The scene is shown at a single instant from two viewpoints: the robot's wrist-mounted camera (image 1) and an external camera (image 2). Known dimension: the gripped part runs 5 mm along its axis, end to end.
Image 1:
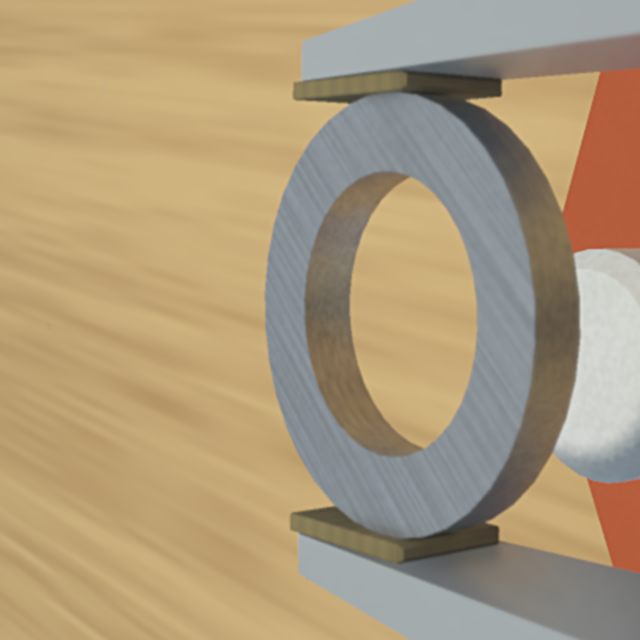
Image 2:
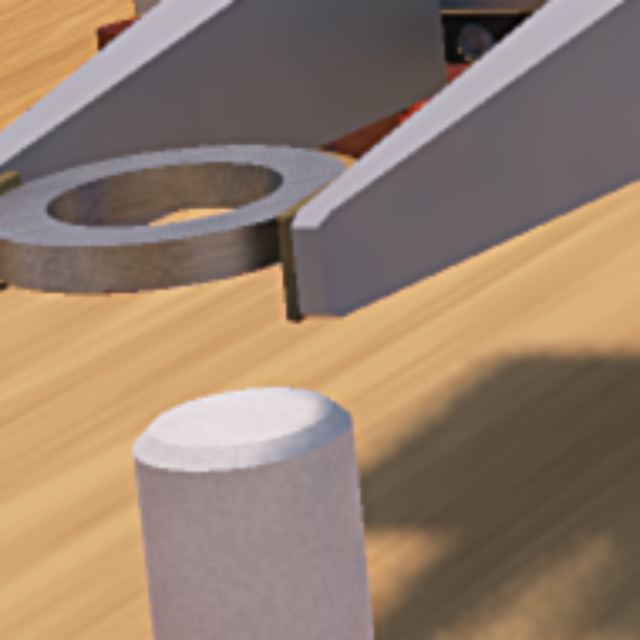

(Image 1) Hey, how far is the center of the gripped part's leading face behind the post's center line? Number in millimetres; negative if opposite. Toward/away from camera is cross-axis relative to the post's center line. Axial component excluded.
-1

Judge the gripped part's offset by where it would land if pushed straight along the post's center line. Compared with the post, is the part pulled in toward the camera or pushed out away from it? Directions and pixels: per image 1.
Pulled in

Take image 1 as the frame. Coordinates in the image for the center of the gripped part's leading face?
[431, 311]

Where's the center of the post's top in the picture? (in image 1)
[585, 366]

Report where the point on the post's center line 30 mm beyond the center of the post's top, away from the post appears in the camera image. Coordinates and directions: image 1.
[303, 393]

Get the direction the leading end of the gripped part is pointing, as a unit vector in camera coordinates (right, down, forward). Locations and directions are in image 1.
[0.76, 0.01, 0.66]

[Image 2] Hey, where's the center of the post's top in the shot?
[241, 416]

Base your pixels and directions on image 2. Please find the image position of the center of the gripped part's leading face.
[170, 240]

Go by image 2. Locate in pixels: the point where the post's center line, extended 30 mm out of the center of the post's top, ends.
[210, 120]

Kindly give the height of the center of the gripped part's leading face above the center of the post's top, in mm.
18

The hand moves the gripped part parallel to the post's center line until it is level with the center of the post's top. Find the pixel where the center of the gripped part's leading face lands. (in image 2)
[188, 415]

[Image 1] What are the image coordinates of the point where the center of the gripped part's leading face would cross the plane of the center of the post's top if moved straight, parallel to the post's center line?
[586, 302]

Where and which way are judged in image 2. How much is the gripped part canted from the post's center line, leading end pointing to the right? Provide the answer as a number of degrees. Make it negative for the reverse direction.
0
